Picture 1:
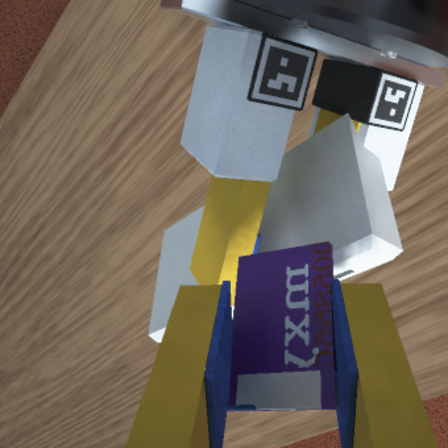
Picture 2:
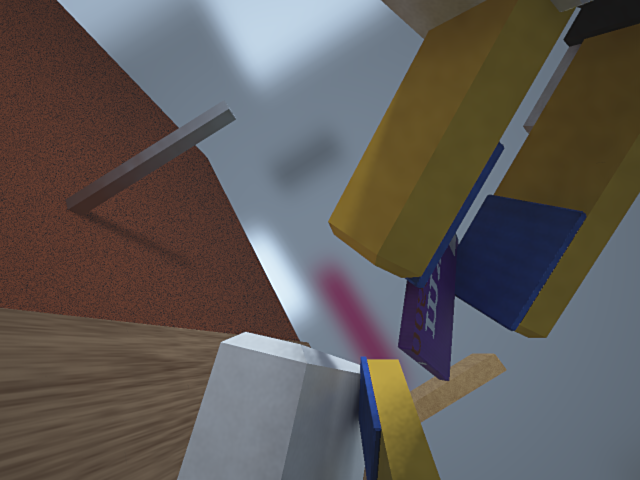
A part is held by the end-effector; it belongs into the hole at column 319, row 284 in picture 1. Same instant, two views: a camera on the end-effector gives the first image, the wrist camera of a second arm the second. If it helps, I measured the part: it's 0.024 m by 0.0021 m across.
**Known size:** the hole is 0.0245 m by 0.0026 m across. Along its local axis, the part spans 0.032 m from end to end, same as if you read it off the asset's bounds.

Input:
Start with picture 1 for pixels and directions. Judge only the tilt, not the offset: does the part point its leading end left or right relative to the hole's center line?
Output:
Right
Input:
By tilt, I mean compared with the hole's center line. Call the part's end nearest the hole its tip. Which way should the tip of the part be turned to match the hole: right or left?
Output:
Left
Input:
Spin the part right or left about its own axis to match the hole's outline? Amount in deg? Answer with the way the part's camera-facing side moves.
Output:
Left, 17 deg
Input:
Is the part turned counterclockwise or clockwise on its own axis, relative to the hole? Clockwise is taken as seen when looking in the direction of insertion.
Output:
Clockwise
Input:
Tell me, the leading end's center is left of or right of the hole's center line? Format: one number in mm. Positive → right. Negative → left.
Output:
-8
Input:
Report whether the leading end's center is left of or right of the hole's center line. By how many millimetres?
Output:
Left, 8 mm
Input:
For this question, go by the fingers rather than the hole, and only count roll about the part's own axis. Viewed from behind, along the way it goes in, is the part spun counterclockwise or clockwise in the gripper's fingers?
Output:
counterclockwise
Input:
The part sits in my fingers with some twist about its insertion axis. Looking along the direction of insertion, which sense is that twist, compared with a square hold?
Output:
Counterclockwise
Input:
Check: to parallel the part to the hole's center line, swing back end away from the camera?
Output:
No
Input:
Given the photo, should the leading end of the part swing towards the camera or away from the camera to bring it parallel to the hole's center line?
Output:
Away
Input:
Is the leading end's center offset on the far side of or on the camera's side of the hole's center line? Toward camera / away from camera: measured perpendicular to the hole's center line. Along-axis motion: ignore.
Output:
Camera's side
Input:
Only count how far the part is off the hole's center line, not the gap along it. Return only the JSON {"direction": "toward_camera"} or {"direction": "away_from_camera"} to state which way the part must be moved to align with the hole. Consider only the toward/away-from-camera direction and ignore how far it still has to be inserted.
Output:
{"direction": "away_from_camera"}
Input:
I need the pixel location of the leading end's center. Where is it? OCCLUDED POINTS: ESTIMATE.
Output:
(283, 250)
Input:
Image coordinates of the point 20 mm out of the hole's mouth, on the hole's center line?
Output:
(327, 361)
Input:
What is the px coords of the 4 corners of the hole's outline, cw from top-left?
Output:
(285, 296), (350, 269), (355, 271), (291, 298)
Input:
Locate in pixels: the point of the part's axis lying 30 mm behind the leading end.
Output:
(279, 398)
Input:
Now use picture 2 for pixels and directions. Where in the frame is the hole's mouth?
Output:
(305, 349)
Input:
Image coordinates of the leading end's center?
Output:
(427, 367)
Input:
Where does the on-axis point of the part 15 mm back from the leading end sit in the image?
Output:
(435, 285)
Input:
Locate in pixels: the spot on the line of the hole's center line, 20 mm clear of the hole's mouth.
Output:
(324, 264)
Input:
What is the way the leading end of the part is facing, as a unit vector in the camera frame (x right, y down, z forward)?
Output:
[-0.24, 0.87, -0.44]
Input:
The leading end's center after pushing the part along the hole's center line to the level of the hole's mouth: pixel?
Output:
(426, 375)
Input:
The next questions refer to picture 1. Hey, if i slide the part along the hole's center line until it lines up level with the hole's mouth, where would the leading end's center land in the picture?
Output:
(283, 245)
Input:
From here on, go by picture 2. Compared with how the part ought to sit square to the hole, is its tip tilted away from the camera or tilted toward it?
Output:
Toward it
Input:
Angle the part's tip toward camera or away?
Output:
away
